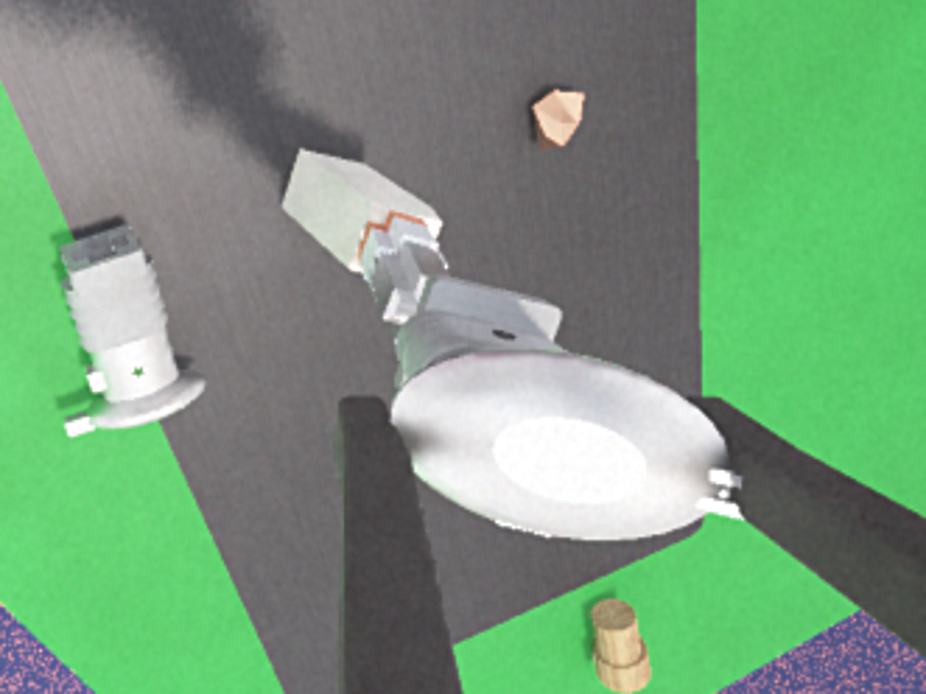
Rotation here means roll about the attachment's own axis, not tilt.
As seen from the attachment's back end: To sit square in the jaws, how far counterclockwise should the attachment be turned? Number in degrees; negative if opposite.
12

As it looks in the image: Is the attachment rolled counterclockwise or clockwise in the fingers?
clockwise

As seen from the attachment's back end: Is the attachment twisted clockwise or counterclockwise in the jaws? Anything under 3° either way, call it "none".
clockwise
